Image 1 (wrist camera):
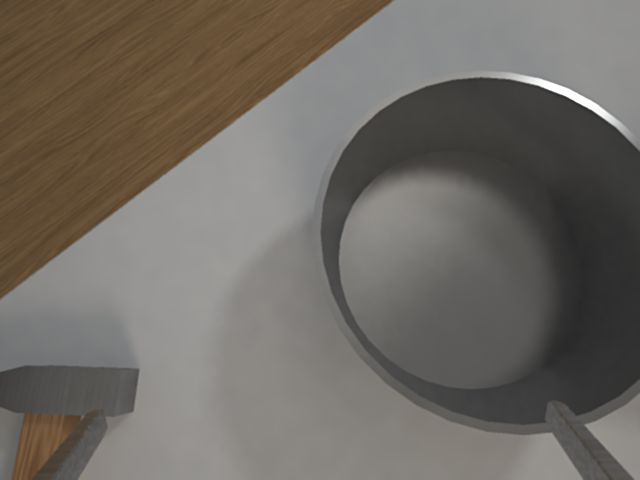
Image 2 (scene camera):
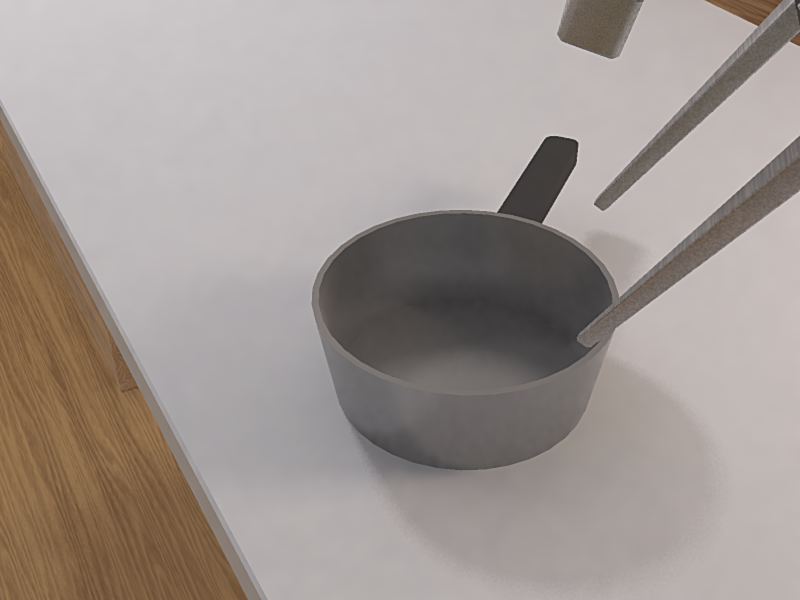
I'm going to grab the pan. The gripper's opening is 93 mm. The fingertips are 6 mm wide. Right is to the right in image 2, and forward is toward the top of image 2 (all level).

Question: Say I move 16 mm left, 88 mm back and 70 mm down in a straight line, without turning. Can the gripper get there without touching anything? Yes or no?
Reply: Yes
